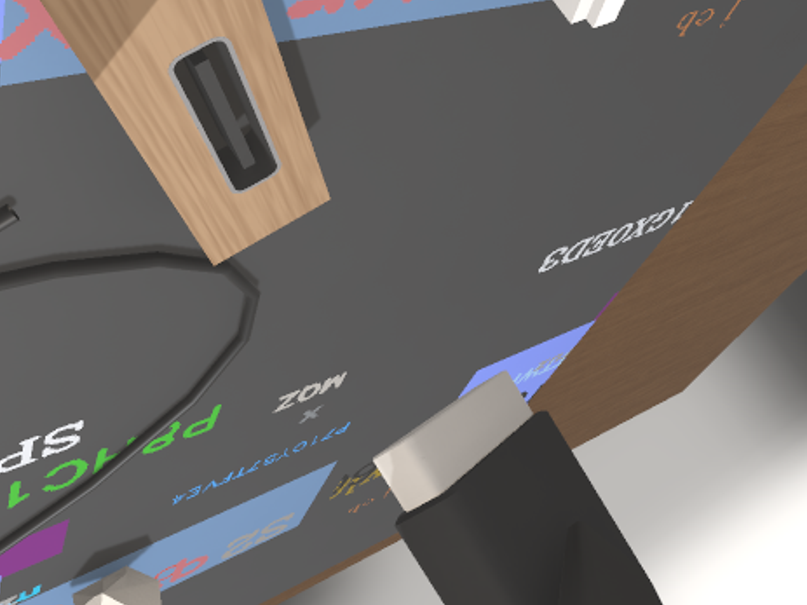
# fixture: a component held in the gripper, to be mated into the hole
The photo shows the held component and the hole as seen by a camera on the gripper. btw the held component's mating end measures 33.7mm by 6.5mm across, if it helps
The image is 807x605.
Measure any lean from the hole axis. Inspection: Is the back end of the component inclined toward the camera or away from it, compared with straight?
The back end is inclined 17° away from the camera.
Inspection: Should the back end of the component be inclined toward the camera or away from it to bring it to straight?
The back end should be inclined 17° toward the camera.
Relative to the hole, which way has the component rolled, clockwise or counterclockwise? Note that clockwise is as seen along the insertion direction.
counterclockwise
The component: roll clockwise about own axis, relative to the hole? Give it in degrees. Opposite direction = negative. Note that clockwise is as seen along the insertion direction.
-35
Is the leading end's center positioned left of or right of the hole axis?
right
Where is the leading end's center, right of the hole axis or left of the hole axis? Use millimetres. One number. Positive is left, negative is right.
-2.1
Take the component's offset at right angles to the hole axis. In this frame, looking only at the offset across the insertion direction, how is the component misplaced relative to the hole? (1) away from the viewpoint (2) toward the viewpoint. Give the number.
1
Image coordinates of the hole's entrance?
[230, 123]
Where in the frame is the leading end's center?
[445, 409]
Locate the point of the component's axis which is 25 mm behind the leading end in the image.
[542, 567]
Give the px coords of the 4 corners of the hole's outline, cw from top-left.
[169, 64], [222, 36], [279, 170], [237, 193]
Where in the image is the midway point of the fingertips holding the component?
[566, 578]
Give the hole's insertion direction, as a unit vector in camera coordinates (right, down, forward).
[-0.57, -0.80, 0.17]
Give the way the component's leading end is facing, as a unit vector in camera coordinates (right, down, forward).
[-0.51, -0.85, -0.11]
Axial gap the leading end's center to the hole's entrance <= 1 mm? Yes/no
no
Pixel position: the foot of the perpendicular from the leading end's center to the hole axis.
[426, 411]
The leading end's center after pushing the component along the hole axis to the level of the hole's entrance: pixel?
[254, 130]
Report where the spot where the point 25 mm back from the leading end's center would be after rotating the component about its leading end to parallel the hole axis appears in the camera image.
[551, 565]
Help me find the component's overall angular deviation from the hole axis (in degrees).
17°
